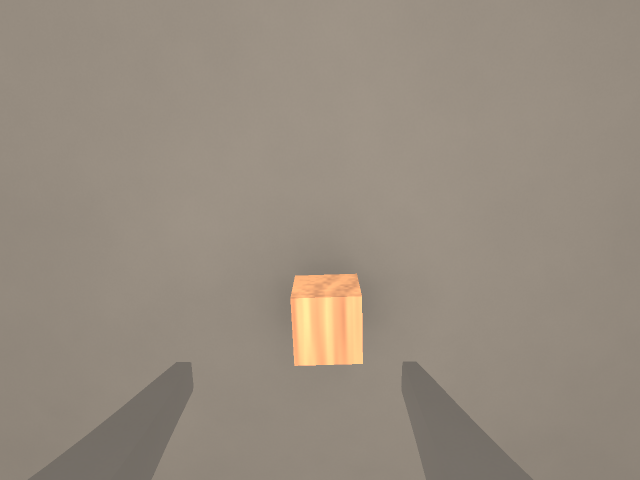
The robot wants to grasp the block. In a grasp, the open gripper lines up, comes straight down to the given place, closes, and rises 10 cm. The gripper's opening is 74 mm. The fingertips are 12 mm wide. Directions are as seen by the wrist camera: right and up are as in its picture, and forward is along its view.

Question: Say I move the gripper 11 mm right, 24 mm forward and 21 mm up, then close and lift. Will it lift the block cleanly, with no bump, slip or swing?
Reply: Yes.

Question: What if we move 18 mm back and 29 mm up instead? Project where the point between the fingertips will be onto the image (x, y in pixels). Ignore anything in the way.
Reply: (292, 298)

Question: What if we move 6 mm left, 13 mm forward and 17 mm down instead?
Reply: (281, 407)

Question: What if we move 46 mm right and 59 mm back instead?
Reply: (498, 463)

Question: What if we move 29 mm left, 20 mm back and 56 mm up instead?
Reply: (198, 213)

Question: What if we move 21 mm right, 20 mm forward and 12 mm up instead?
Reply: (352, 327)

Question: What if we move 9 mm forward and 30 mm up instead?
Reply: (298, 287)

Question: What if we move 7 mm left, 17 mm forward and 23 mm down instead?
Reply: (280, 418)
